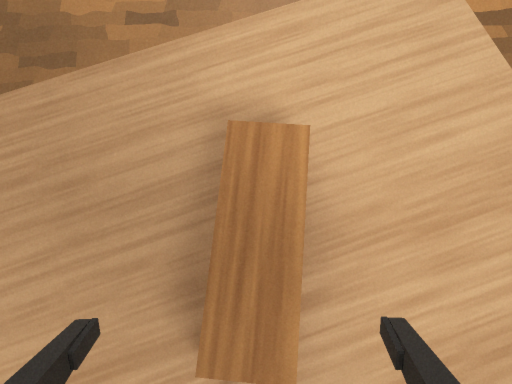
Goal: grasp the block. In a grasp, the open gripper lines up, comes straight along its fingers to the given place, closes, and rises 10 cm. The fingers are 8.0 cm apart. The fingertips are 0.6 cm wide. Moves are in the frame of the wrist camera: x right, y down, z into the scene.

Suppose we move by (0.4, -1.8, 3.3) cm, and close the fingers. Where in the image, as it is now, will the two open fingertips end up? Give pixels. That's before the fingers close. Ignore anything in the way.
(145, 247) and (363, 244)

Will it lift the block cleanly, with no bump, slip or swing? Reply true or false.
true

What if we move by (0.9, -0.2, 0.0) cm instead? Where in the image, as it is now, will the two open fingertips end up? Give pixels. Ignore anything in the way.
(129, 320) and (410, 318)

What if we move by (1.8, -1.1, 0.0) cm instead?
(161, 289) and (443, 286)

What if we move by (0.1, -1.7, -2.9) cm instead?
(53, 290) and (428, 288)

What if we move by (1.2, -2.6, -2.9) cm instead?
(104, 248) and (481, 243)

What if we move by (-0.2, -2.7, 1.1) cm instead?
(106, 227) and (361, 224)
